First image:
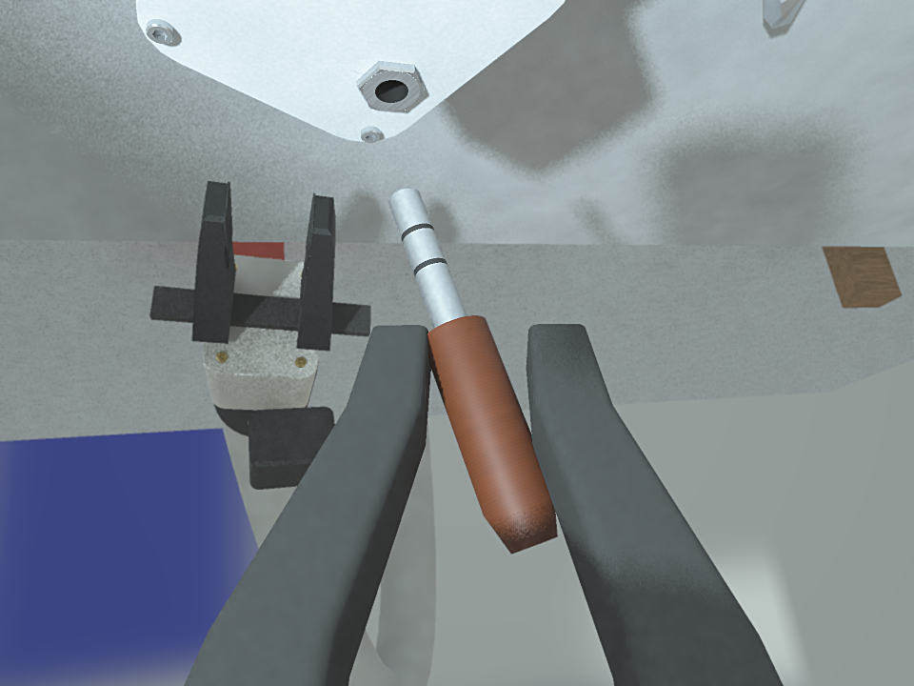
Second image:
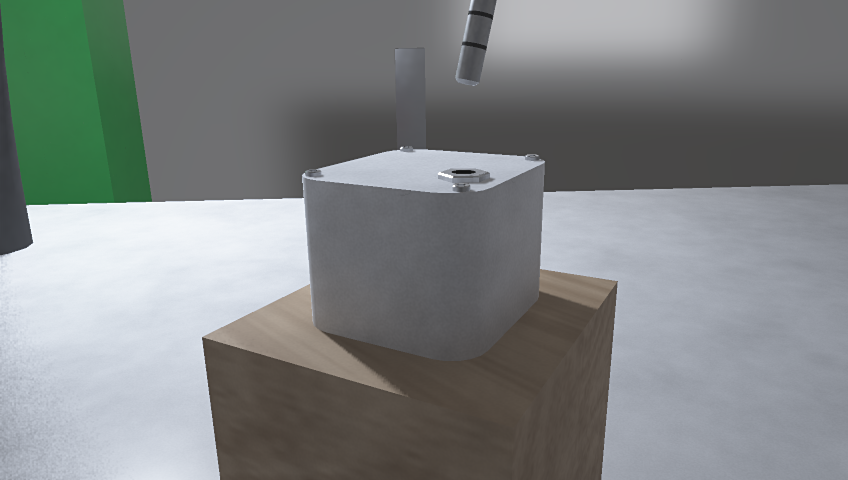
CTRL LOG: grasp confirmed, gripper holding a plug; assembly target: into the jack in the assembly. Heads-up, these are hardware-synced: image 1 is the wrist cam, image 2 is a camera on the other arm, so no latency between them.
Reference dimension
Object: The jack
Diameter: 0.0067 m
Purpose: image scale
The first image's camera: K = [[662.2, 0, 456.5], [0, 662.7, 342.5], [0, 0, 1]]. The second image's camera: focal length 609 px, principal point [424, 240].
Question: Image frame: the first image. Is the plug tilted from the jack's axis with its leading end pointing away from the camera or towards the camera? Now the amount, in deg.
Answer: 1° away
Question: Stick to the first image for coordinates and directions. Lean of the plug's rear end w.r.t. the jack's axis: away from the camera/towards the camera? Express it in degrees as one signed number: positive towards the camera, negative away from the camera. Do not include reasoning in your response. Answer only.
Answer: 1
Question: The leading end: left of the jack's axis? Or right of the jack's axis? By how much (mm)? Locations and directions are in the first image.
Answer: 0.1 mm right
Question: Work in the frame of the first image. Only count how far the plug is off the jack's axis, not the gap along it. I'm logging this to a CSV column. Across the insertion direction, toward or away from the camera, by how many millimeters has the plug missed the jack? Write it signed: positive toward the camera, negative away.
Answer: -1.5
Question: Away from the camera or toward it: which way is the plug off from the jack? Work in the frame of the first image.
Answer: away
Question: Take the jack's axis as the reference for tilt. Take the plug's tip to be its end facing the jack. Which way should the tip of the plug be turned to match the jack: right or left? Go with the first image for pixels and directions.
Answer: Right
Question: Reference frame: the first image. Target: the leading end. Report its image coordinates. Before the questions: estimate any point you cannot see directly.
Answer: [402, 194]
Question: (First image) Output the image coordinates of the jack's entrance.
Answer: [391, 91]
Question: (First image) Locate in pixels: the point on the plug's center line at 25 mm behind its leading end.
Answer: [445, 307]
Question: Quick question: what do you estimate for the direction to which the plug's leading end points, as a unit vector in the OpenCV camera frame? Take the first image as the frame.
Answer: [-0.33, -0.88, 0.33]
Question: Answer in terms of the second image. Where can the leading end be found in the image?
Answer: [466, 84]
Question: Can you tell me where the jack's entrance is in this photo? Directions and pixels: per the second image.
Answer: [463, 172]
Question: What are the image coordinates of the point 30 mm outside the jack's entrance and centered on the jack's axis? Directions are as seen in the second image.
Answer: [464, 56]
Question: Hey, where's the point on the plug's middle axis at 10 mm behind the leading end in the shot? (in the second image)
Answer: [474, 44]
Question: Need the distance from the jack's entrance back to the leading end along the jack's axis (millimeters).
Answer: 23.1
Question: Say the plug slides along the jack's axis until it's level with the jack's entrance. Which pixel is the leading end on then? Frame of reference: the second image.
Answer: [465, 173]
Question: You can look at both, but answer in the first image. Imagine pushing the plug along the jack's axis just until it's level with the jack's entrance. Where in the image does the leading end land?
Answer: [392, 96]
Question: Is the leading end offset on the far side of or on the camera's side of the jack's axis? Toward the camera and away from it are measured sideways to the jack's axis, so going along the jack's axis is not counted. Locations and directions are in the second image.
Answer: camera's side
